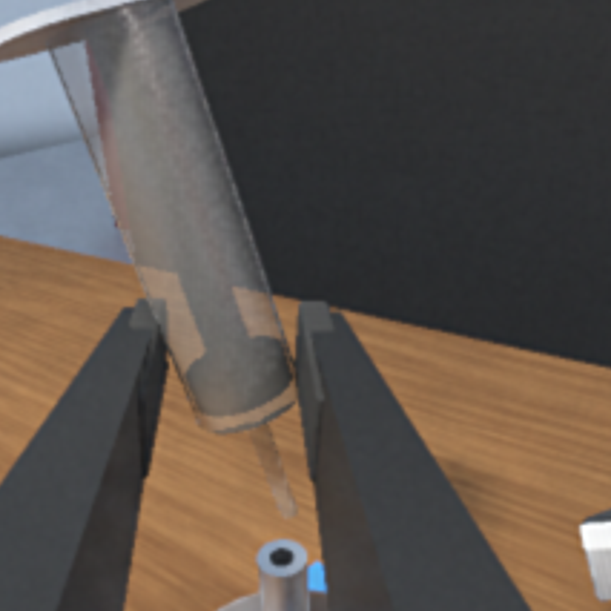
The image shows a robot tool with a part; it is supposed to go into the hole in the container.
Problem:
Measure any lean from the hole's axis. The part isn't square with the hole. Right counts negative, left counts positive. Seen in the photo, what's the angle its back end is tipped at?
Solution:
14°
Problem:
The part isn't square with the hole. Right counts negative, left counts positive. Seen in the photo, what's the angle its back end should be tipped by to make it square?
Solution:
-14°
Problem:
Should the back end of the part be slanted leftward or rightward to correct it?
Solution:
It should be slanted rightward.
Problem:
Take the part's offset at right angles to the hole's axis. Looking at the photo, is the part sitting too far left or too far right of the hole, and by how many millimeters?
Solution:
Too far right, 2.0 mm
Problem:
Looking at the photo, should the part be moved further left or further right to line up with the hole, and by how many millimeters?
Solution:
Further left, 2.0 mm
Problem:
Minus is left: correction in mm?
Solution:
-2.0 mm
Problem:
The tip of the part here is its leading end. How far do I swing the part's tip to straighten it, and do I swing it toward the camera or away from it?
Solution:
5°, away from the camera
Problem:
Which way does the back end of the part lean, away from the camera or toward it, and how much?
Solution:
Away from the camera, 5 degrees.
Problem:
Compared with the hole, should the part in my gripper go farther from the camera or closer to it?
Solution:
It should go closer to the camera.
